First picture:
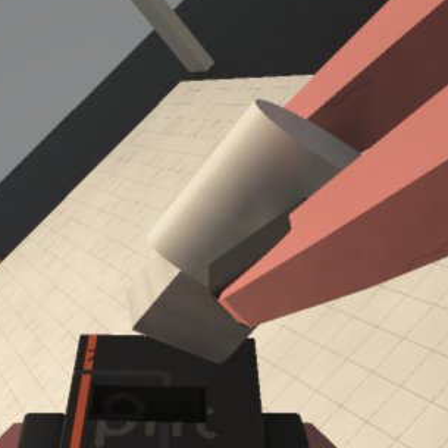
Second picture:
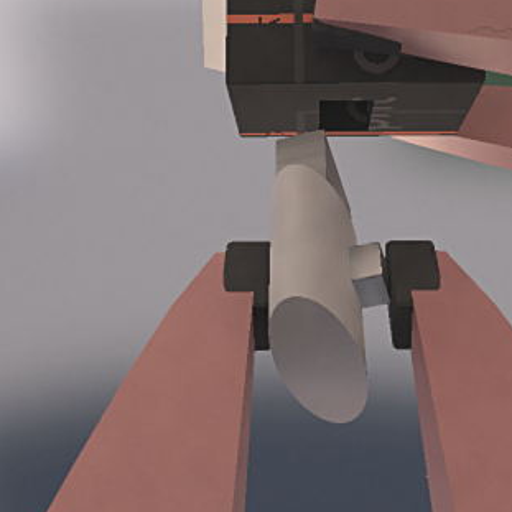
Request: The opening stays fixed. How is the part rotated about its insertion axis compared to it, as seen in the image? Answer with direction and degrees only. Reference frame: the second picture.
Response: counterclockwise 15 degrees
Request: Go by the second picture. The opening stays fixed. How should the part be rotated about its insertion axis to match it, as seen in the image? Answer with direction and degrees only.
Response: clockwise 15 degrees
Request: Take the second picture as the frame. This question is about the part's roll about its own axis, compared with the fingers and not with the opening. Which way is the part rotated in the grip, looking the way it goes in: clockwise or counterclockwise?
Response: counterclockwise
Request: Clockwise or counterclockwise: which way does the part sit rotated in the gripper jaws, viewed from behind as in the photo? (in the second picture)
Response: Counterclockwise
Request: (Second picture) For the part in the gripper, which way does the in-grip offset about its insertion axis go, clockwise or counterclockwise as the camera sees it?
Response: counterclockwise
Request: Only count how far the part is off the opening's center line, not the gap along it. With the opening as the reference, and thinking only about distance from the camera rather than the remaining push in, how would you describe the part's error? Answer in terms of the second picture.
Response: Closer to the camera than the target
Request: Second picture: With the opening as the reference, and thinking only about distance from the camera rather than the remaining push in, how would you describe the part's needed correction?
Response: Further from the camera
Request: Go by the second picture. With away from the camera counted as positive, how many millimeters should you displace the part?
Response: 4 mm
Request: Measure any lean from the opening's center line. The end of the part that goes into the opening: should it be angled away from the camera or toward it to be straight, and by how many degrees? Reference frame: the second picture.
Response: Toward the camera, 35°
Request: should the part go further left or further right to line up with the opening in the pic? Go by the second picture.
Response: further right
